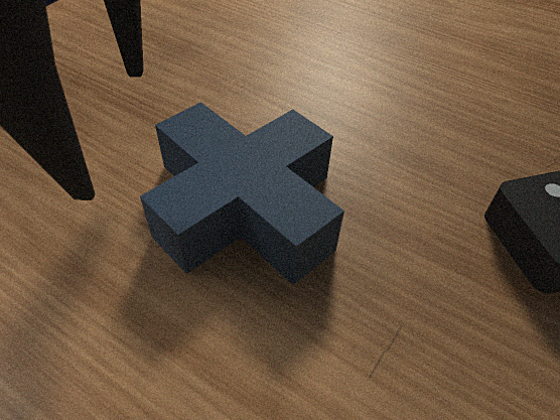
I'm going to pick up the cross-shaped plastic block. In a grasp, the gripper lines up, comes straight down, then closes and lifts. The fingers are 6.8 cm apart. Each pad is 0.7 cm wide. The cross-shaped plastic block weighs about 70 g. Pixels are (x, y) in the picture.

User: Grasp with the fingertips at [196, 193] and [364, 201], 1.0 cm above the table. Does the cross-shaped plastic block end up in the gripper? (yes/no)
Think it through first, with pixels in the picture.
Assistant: Way in: a finger hits the cross-shaped plastic block at [187, 173].
Answer: no
